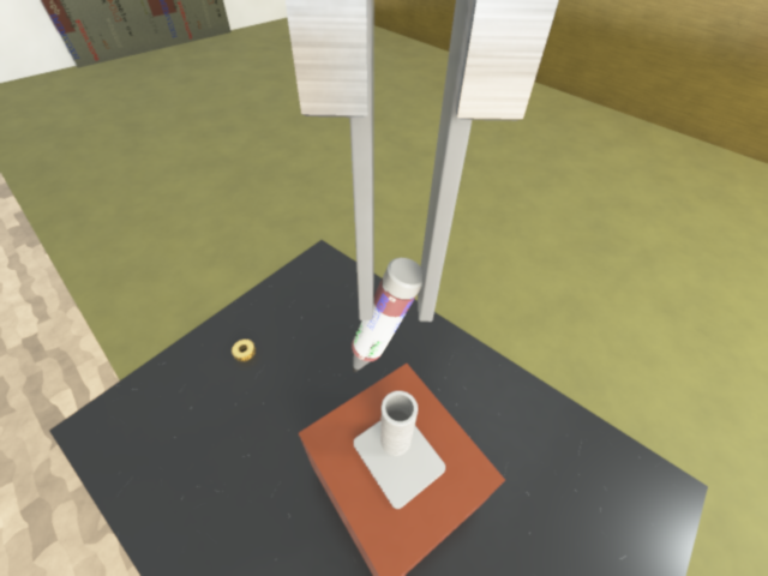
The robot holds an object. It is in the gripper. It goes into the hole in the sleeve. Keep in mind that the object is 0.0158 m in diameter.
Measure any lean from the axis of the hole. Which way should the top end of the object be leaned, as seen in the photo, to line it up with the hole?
Left
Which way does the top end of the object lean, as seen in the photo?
Right
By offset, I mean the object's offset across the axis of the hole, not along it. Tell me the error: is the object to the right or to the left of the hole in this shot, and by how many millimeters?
To the left, 29.2 millimeters
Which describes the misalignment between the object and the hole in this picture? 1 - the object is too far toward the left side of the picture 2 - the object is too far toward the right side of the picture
1
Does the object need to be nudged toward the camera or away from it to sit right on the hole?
Away from it
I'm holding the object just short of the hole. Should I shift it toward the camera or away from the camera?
I should shift it away from the camera.
